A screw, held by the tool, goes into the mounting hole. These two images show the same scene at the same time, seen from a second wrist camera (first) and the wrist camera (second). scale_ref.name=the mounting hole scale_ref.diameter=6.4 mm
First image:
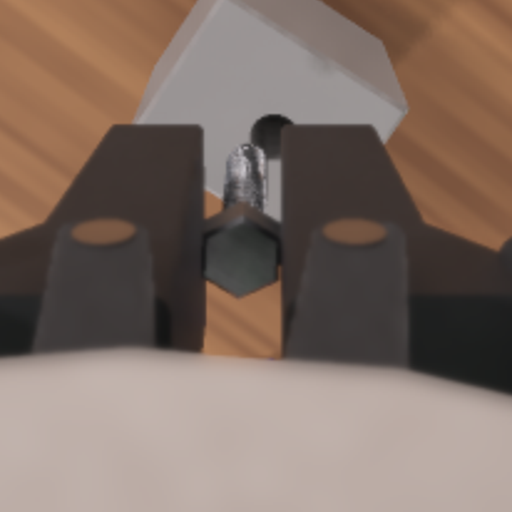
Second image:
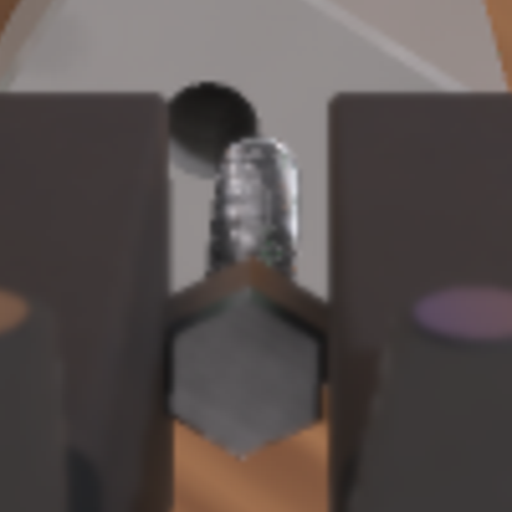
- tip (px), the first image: [247, 161]
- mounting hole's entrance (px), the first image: [274, 137]
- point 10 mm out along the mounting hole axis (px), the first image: [274, 162]
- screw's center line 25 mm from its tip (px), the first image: [242, 240]
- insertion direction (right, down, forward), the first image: [0.00, -0.24, 0.97]
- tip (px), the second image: [258, 174]
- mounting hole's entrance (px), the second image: [209, 130]
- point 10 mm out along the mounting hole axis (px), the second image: [202, 182]
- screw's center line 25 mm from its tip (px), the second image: [247, 337]
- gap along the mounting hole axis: 9 mm
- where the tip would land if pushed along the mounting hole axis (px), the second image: [261, 127]
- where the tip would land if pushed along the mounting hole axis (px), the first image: [248, 139]
